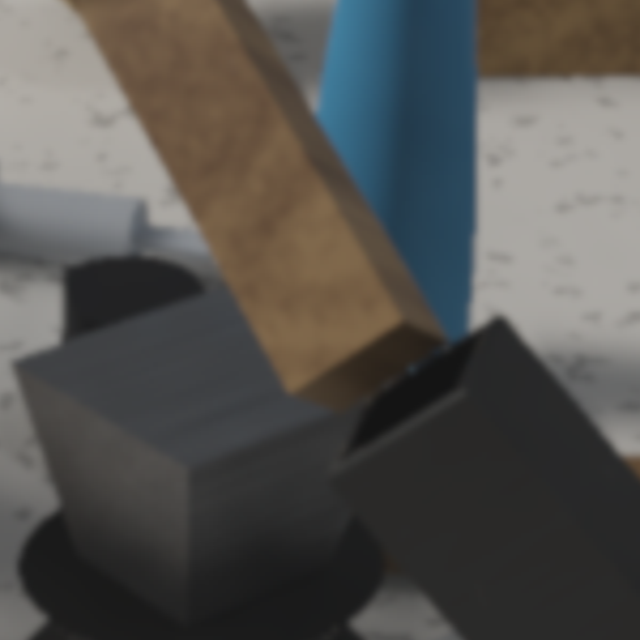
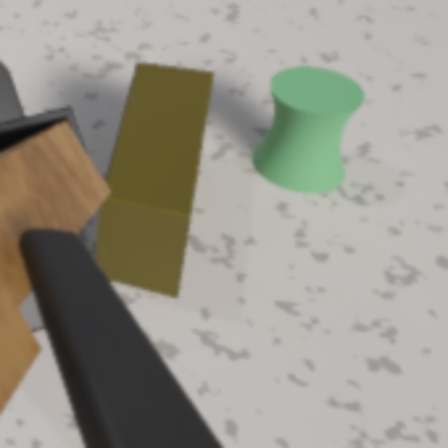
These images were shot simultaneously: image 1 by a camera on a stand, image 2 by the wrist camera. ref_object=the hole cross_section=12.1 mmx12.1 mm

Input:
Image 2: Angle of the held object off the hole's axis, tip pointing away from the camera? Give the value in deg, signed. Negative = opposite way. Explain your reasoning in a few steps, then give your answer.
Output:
Tip at (51, 172)
30 mm back along its center line: (2, 212)
If it were straight, that would be at (144, 160)
The difference has a component of 136.1 px towards the camera
At about 8.72 px/mm, that's 136.1 / 8.72 = 15.6 mm
Its rear end leans asin(15.6 / 30) = 31° that way, so its tip points away from the camera
=> +31
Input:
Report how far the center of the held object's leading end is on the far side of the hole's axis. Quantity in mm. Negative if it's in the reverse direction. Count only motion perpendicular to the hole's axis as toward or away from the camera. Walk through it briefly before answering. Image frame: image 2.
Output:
Image 2: tip at (51, 172), hole at (39, 164)
Image 1: tip at (370, 368), hole at (412, 393)
Let g be the gap along the axis, d the offset away from image 2's camera, and s the offset downward in image 2
s ≈ 1.5 mm
In image 2 it looks 1.3 mm out along the axis: 0.32 g + 0.95 d - 0.02 s = 1.3
In image 1 it looks 3.8 mm out along the axis: 0.97 g - 0.19 d + 0.12 s = 3.8
Solving: g = 3.8 mm, d = 0.1 mm
=> +0.1
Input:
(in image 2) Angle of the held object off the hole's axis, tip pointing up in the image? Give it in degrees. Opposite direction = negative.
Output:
+7
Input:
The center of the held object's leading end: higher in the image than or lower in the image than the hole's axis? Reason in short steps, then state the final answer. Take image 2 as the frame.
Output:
Tip at (51, 172), hole at (39, 164)
Gap along the axis ≈ 3.8 mm
Pushed straight in, it lands at (43, 173)
Its miss has a component of 9.7 px down in the image
Scale that way ≈ 6.68 px/mm
Offset = 9.7 / 6.68 = 1.5 mm
=> Lower
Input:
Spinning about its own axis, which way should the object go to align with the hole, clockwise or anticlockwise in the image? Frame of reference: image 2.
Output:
It should go clockwise.
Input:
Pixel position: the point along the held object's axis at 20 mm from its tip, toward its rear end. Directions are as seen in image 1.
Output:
(262, 179)
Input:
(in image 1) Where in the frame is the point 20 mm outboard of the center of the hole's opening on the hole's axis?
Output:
(261, 213)
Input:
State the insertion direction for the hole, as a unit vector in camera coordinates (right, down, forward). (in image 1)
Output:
[0.65, 0.76, 0.04]
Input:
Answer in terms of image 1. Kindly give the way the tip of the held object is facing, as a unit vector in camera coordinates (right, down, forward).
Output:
[0.39, 0.81, -0.45]
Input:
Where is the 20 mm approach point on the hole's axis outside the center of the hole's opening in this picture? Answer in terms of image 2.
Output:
(91, 155)
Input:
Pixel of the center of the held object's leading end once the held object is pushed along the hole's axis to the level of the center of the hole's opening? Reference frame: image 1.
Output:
(399, 401)
